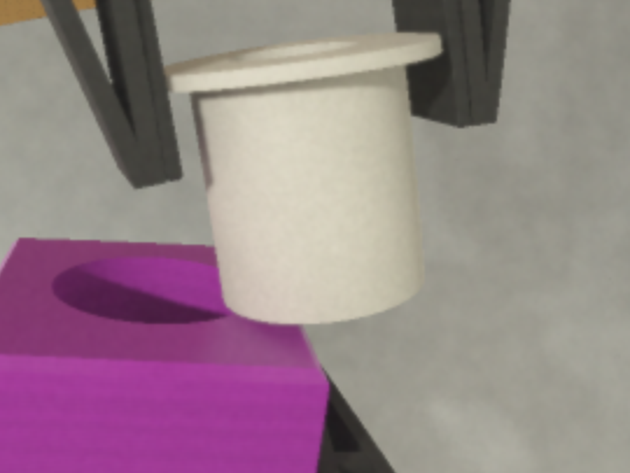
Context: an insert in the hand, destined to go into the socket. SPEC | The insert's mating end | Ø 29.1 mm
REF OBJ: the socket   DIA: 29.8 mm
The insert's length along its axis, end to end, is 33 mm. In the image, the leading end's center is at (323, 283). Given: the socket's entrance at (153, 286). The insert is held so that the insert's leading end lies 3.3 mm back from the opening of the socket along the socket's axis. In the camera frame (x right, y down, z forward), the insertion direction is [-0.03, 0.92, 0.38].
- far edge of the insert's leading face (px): (316, 252)
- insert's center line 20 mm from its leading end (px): (306, 146)
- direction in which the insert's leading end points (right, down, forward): [0.19, 0.91, 0.37]
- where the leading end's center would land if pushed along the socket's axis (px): (321, 305)

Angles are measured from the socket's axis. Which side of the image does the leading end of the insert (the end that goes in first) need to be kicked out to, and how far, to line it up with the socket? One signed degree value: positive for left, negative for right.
12.7°

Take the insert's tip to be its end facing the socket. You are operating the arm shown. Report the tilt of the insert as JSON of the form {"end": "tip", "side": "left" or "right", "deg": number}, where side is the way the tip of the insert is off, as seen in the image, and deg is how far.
{"end": "tip", "side": "right", "deg": 12.7}

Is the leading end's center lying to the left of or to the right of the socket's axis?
right
